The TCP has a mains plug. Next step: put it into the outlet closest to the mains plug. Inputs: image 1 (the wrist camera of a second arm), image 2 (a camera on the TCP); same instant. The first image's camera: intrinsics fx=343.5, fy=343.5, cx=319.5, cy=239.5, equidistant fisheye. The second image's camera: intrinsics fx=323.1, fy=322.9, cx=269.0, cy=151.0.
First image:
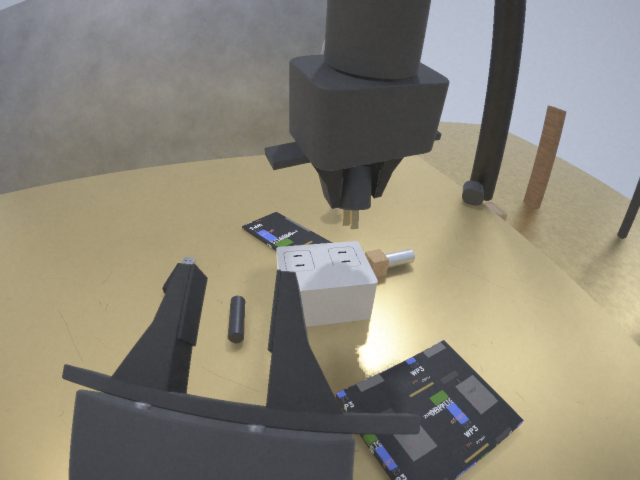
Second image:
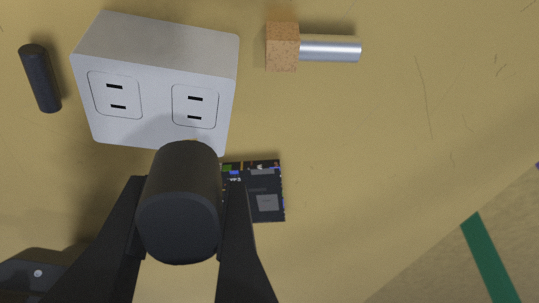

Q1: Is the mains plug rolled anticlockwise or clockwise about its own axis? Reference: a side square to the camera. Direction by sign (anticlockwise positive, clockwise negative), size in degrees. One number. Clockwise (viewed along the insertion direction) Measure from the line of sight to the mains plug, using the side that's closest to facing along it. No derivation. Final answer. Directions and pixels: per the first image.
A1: 30

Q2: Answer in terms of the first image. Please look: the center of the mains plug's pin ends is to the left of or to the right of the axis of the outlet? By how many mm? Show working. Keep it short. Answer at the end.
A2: Leading end at (350, 227), outlet at (343, 256)
Gap along the axis ≈ 27.5 mm
Pushed straight in, it lands at (347, 256)
Its miss has a component of 3.5 px to the right
Scale that way ≈ 1.24 px/mm
Offset = 3.5 / 1.24 = 2.8 mm
Answer: 2.8 mm right

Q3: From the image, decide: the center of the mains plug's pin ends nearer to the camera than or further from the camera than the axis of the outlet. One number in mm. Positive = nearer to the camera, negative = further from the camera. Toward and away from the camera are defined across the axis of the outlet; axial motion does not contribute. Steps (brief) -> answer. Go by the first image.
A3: The first image: leading end at (350, 227), outlet at (343, 256)
The second image: leading end at (192, 152), outlet at (194, 108)
Let g be the gap along the axis, d the offset away from the first image's camera, and s the offset to the right in the first image
s ≈ 2.8 mm
In the first image it looks 22.6 mm out along the axis: 0.81 g + 0.58 d = 22.6
In the second image it looks 19.0 mm out along the axis: 0.69 g - 0.71 d + 0.14 s = 19.0
Solving: g = 27.5 mm, d = 0.5 mm
Answer: -0.5

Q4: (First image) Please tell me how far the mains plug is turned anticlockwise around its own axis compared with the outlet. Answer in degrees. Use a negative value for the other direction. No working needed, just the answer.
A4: 13

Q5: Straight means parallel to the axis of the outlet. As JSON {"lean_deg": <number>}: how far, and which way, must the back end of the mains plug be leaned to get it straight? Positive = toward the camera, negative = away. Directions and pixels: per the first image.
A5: {"lean_deg": 18}

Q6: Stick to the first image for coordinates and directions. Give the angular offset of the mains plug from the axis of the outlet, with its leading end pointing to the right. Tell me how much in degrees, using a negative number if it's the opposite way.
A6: 3

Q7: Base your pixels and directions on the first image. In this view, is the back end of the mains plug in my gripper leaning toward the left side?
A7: Yes
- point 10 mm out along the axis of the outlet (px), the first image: (344, 246)
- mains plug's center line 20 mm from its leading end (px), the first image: (350, 201)
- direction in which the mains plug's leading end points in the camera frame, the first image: [-0.01, 0.97, 0.25]
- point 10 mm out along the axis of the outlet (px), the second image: (191, 122)
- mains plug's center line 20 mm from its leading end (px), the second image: (188, 179)
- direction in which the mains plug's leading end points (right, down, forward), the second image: [-0.12, -0.53, 0.84]
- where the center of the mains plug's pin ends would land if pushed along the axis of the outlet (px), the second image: (200, 109)

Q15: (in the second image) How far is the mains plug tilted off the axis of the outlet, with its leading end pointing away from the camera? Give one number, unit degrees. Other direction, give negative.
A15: 19

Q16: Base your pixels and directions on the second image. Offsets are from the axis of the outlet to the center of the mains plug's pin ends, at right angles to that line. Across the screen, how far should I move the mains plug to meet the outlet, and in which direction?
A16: 2.8 mm to the left

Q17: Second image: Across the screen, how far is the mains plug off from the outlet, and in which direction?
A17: 2.8 mm to the right
